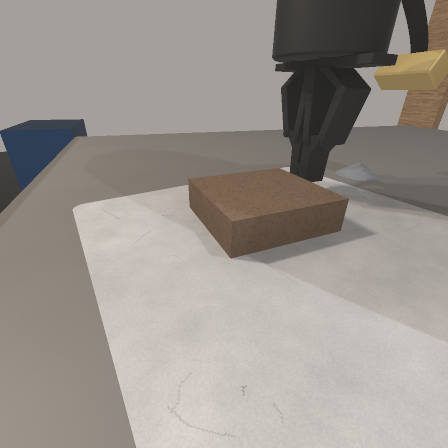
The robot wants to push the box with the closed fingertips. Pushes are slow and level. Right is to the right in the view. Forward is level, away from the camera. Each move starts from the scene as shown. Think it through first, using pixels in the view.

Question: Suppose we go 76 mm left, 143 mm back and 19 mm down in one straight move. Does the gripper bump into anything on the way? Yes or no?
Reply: Path of the gripper's tip: [305, 178] to [227, 302]
Height above the table: 15 mm to -4 mm
After 18 mm, a finger hits the box at [298, 191].
Answer: Yes

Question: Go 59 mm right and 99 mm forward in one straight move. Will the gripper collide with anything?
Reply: Path of the gripper's tip: [305, 178] to [329, 155]
Height above the table: 15 mm to 15 mm
Nothing is in the way.
Answer: No

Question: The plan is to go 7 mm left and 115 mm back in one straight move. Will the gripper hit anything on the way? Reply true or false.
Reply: Path of the gripper's tip: [305, 178] to [350, 242]
Height above the table: 15 mm to 15 mm
After 30 mm, a finger hits the box at [311, 195].
Answer: true

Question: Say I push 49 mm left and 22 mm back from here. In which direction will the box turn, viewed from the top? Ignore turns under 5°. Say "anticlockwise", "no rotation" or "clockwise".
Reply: Center of mass: [260, 203]
Path: [305, 178] to [257, 185]
Looking along the push, its line passes 31 mm right of the center of mass.
Pushing on the right turns it counterclockwise.
Answer: anticlockwise

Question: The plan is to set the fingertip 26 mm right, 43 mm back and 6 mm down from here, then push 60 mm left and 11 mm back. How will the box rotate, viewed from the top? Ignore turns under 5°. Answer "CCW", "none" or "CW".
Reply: Center of mass: [260, 203]
Path: [350, 201] to [280, 206]
The line of the push goes through the center of mass.
That leaves almost no lever to turn it.
Answer: none

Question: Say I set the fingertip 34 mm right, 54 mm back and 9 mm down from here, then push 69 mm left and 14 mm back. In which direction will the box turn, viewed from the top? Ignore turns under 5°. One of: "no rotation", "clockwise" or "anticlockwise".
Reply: Center of mass: [260, 203]
Path: [365, 211] to [281, 218]
Looking along the push, its line passes 14 mm left of the center of mass.
Pushing on the left turns it clockwise.
Answer: clockwise
